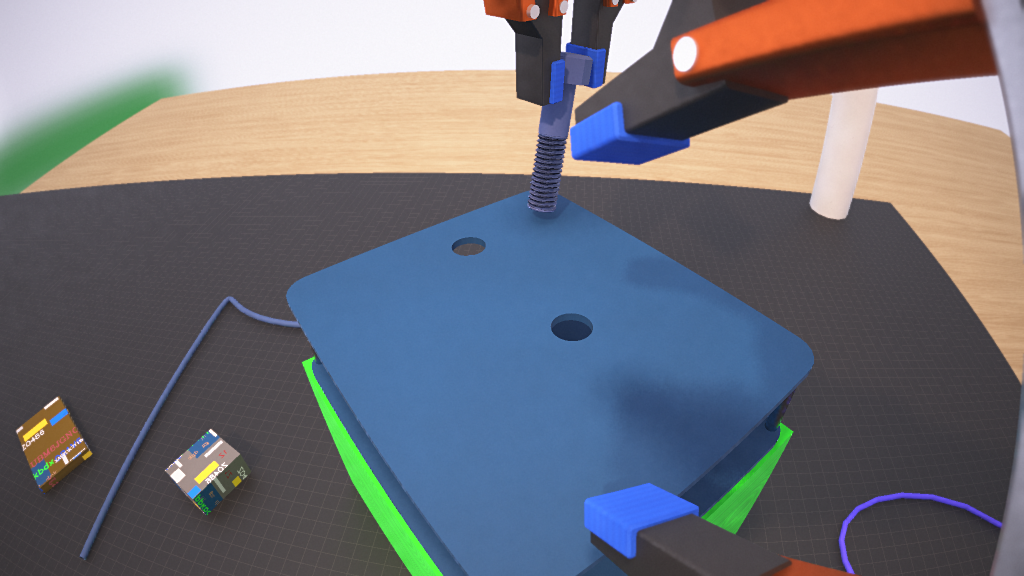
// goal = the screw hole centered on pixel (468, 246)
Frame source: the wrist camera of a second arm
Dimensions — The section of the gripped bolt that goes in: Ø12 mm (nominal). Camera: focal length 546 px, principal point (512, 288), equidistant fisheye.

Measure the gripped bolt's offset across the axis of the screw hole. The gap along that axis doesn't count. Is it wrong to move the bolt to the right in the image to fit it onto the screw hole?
Yes

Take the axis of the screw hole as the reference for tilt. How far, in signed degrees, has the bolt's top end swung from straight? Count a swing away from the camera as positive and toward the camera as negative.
+10°

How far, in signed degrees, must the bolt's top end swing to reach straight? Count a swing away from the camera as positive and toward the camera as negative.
-10°

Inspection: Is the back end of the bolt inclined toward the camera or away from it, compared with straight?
The back end is inclined 10° away from the camera.

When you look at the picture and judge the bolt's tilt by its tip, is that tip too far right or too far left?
The tip is too far left.

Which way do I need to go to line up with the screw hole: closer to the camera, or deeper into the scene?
Closer to the camera.

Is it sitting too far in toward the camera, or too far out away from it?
Too far out away from it
